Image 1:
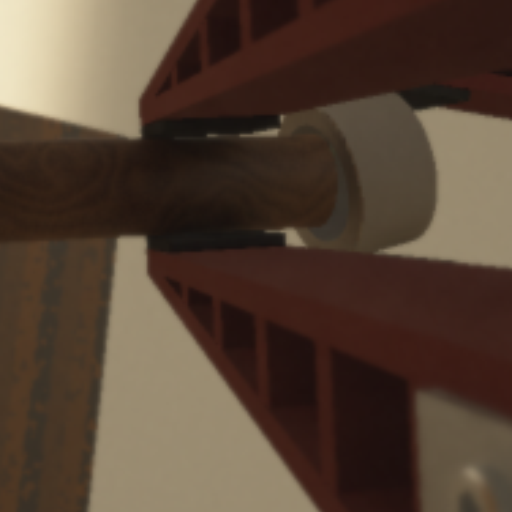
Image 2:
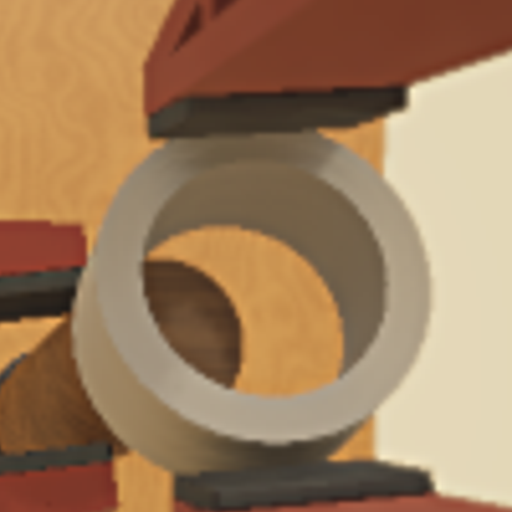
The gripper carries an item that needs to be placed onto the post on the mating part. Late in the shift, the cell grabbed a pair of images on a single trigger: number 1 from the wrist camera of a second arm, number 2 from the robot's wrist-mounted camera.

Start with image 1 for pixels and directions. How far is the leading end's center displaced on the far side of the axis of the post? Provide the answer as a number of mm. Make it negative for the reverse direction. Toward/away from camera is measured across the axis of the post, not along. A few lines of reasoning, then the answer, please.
Image 1: leading end at [315, 183], post at [313, 181]
Image 2: leading end at [229, 335], post at [160, 342]
Let g be the gap along the axis, d the offset away from image 1's camera, and s the offset downward in image 1
s ≈ 0.4 mm
In image 1 it looks 0.3 mm out along the axis: 0.87 g - 0.49 d = 0.3
In image 2 it looks 5.1 mm out along the axis: 0.24 g + 0.85 d - 0.47 s = 5.1
Solving: g = 3.3 mm, d = 5.3 mm
Answer: 5.3
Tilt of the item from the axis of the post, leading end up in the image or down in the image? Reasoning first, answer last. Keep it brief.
Leading end at [315, 183]
10 mm back along its center line: [366, 170]
If it were straight, that would be at [367, 181]
The difference has a component of 11.1 px up in the image
At about 5.96 px/mm, that's 11.1 / 5.96 = 1.9 mm
Its back end leans asin(1.9 / 10) = 11° that way, so its leading end points down in the image
Answer: down
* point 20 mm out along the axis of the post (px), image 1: [420, 177]
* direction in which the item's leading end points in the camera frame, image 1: [-0.92, 0.22, -0.33]
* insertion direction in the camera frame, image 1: [-0.94, 0.03, -0.33]
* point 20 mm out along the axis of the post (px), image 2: [210, 306]
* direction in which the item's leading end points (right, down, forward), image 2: [-0.15, 0.31, 0.94]
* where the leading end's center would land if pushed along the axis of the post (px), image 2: [221, 340]
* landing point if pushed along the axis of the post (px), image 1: [297, 184]
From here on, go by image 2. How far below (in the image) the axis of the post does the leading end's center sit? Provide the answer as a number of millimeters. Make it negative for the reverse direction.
-0.3
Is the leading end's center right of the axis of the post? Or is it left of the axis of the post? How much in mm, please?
5.4 mm right
